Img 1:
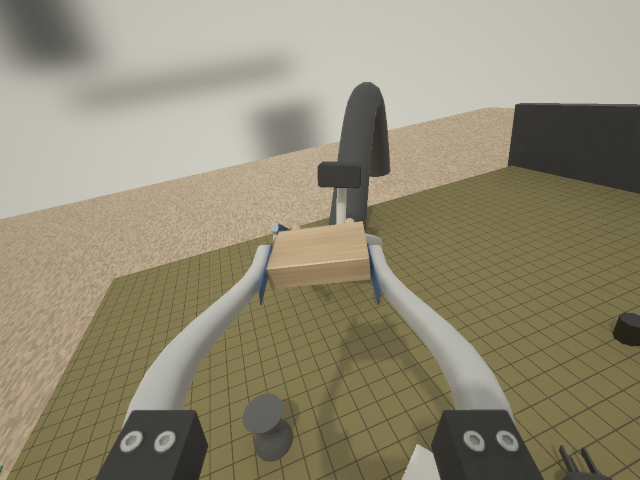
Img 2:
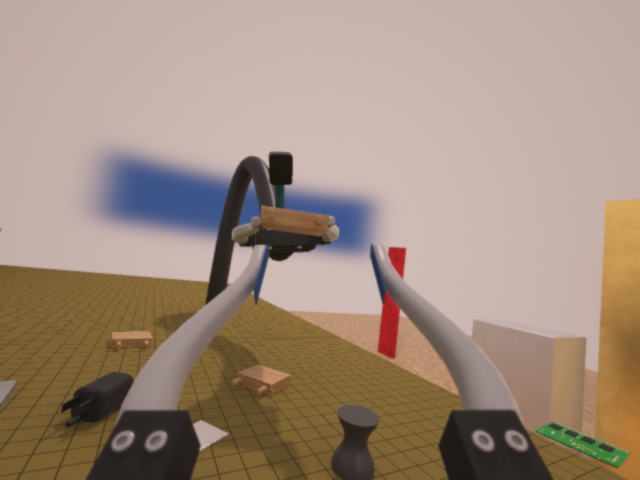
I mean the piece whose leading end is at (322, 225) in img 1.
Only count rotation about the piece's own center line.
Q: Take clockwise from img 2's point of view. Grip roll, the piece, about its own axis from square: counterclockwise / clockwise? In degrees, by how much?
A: 9° clockwise
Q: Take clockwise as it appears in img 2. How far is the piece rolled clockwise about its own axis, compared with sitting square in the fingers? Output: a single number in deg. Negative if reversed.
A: +9
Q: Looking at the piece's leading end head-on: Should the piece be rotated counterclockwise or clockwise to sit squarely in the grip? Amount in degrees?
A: 9° counterclockwise
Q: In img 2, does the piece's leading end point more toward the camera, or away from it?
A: toward
